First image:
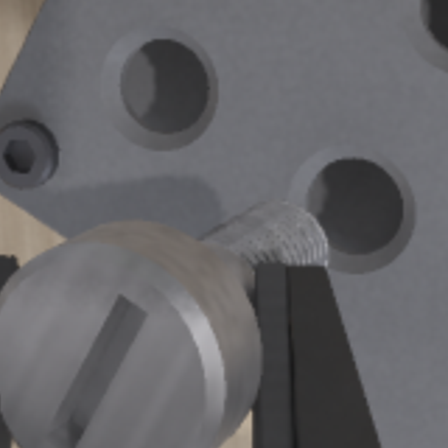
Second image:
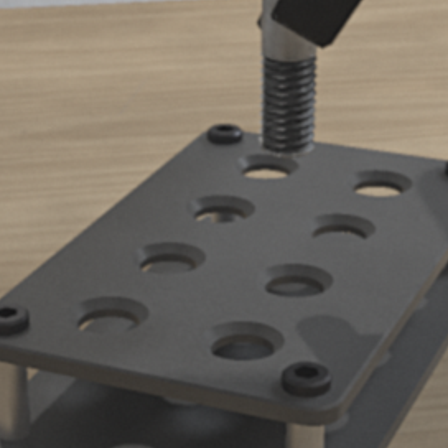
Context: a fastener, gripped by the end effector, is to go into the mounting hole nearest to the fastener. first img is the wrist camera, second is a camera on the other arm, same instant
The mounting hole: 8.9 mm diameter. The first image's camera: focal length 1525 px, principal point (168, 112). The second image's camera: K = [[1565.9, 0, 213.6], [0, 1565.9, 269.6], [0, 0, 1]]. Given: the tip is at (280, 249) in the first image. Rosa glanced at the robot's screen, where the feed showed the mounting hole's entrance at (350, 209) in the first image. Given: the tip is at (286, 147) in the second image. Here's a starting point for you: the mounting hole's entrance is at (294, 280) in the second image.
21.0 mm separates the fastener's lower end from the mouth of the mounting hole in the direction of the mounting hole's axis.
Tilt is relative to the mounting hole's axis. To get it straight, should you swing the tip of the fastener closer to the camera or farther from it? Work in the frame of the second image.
closer
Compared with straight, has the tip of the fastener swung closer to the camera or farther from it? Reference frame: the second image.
farther
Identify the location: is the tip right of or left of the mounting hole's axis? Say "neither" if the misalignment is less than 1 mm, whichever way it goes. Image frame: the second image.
left
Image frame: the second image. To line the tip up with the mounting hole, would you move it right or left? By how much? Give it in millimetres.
right, 1.4 mm
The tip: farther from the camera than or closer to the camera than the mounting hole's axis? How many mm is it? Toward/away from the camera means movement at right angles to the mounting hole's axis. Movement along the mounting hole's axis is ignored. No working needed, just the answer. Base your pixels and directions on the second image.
closer, 0.2 mm
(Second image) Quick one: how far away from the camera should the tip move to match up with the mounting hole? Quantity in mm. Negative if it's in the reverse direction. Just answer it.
0.2
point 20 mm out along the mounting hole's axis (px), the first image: (284, 264)
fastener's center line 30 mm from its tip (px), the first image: (106, 368)
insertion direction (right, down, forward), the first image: [0.36, -0.15, 0.92]
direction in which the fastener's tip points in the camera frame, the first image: [0.40, -0.15, 0.91]
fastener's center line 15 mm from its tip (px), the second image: (289, 47)
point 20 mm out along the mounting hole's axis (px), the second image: (296, 154)
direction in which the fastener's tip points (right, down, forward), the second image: [0.00, 0.88, 0.47]
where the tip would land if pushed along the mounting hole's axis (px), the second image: (284, 280)
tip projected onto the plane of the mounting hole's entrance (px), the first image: (351, 193)
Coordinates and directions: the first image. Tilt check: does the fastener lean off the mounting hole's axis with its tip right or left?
right
